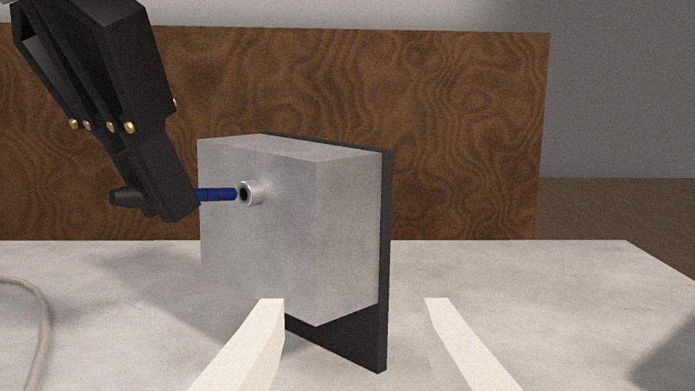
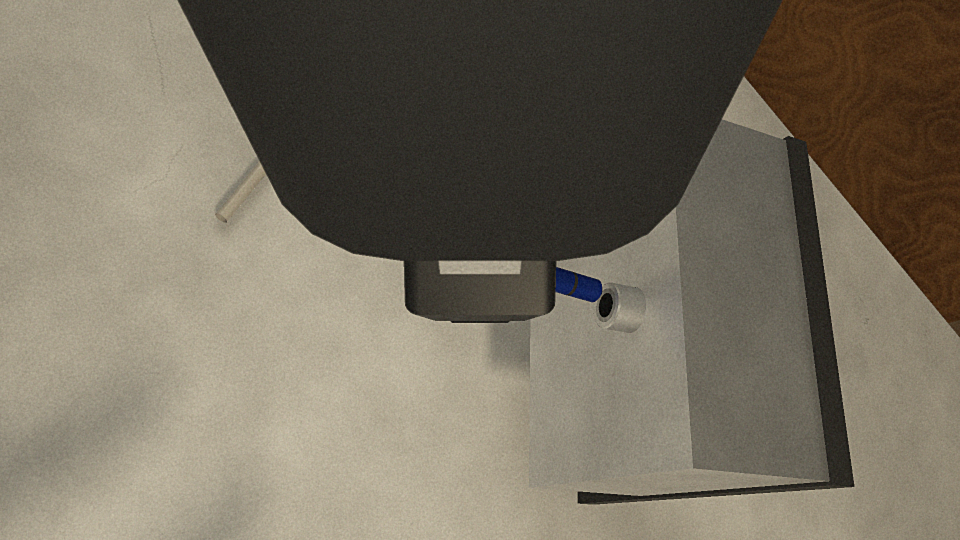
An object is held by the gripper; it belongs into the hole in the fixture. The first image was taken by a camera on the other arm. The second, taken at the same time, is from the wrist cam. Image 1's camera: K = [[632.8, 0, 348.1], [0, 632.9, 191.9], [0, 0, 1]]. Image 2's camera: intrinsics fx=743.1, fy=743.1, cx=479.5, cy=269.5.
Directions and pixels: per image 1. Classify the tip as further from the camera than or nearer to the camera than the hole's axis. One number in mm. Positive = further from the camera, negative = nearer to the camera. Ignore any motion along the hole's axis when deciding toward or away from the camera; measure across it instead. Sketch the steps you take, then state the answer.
Image 1: tip at [234, 194], hole at [243, 194]
Image 2: tip at [597, 291], hole at [605, 305]
Let g be the gap along the axis, d the offset away from image 1's camera, and s the offset downward in image 1
s ≈ -0.8 mm
In image 1 it looks 4.0 mm out along the axis: 0.82 g + 0.57 d = 4.0
In image 2 it looks -3.1 mm across the axis (down is positive): -0.8 d + 0.6 s = -3.1
Solving: g = 2.6 mm, d = 3.3 mm
=> 3.3
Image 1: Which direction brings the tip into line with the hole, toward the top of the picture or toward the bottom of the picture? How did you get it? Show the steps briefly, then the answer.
Tip at [234, 194], hole at [243, 194]
Gap along the axis ≈ 2.6 mm
Pushed straight in, it lands at [239, 193]
Its miss has a component of 1.7 px toward the top of the picture
Scale that way ≈ 2.06 px/mm
Offset = 1.7 / 2.06 = 0.8 mm
=> Down
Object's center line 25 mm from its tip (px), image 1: [188, 195]
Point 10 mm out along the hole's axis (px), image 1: [226, 197]
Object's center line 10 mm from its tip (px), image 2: [567, 282]
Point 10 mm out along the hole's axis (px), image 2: [573, 299]
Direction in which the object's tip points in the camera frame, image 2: [0.85, 0.24, 0.47]
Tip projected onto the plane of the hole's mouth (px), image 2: [605, 293]
